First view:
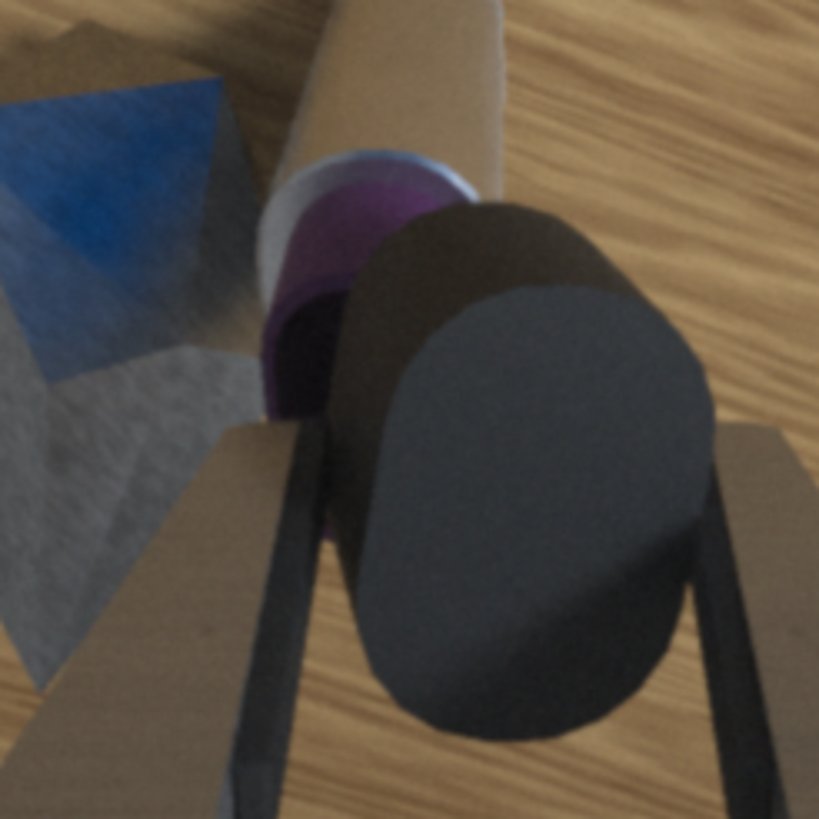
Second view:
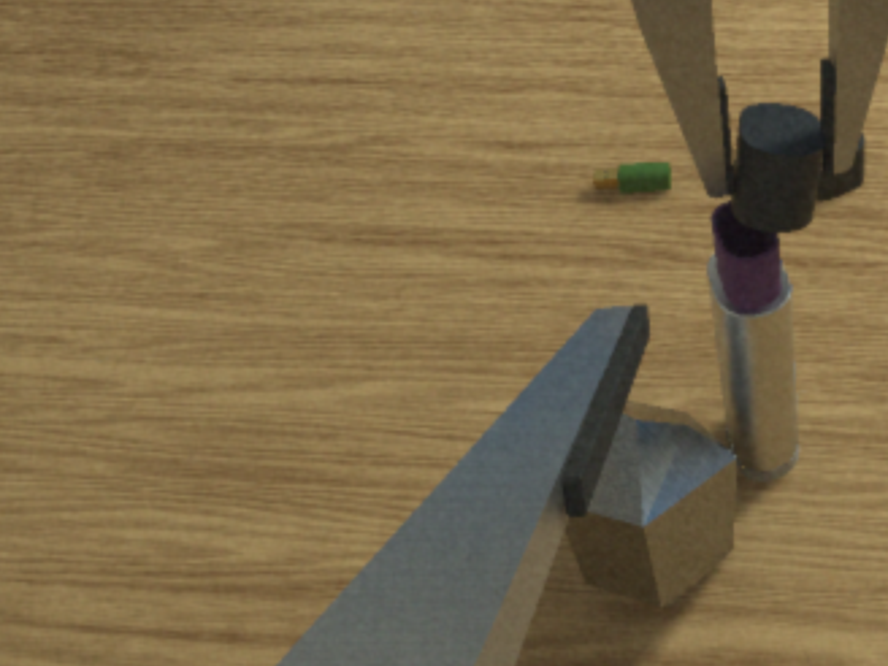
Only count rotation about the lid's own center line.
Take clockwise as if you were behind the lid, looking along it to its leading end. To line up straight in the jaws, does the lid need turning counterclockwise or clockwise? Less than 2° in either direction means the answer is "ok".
counterclockwise

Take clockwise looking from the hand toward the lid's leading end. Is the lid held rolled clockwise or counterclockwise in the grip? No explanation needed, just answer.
clockwise

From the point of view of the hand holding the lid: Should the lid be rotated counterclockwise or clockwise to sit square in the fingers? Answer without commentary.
counterclockwise
